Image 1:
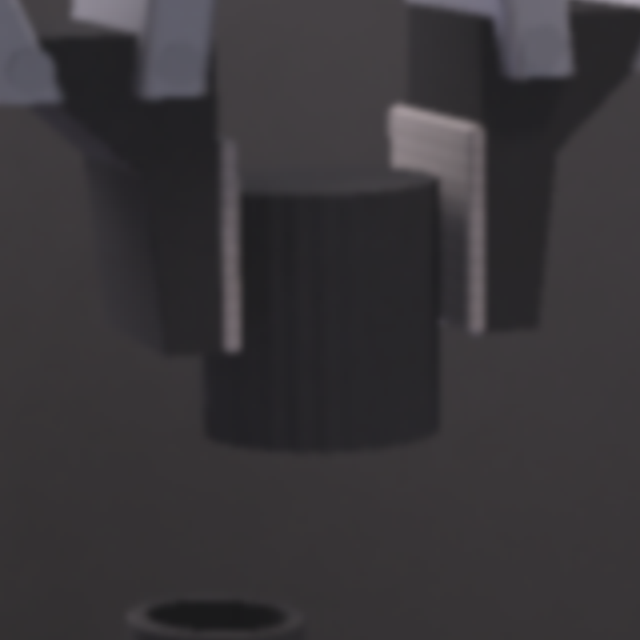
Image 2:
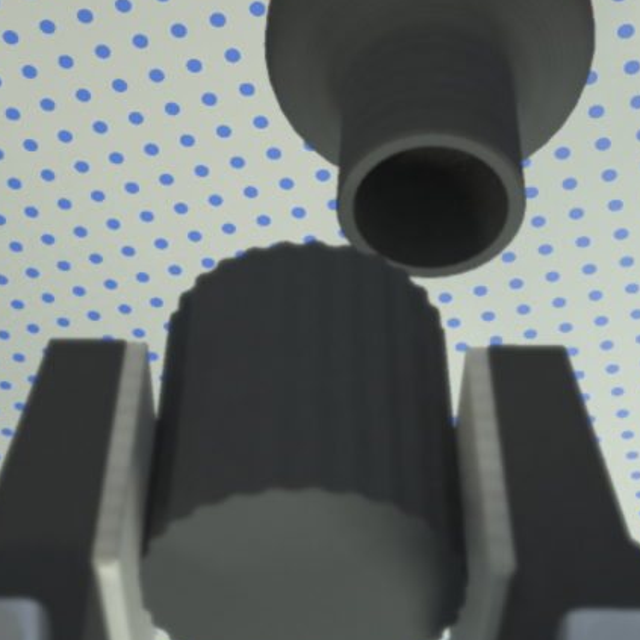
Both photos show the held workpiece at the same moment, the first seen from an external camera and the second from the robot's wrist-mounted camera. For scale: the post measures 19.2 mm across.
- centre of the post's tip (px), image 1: (217, 615)
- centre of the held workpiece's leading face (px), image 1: (321, 430)
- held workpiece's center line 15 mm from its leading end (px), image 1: (319, 289)
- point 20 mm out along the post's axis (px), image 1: (222, 430)
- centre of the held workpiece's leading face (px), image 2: (305, 346)
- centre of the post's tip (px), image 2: (430, 209)
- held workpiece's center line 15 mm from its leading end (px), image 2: (303, 475)
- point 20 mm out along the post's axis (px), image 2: (432, 348)
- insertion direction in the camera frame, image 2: [0.07, -0.70, 0.71]
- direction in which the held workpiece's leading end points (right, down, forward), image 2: [0.02, -0.70, 0.71]
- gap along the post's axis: 19.6 mm
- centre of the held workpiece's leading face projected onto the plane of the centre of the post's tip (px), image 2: (317, 212)
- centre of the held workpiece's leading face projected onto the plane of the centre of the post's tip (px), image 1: (315, 608)
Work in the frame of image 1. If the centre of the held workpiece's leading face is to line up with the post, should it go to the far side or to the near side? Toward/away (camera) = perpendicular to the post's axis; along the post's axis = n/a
near side
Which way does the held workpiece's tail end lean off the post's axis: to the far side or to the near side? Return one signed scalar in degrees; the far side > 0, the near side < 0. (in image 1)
-1
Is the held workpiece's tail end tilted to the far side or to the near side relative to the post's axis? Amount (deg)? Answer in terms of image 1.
1 deg to the near side
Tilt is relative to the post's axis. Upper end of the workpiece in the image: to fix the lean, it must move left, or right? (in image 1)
right
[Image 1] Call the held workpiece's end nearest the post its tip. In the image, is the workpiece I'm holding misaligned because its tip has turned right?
Yes
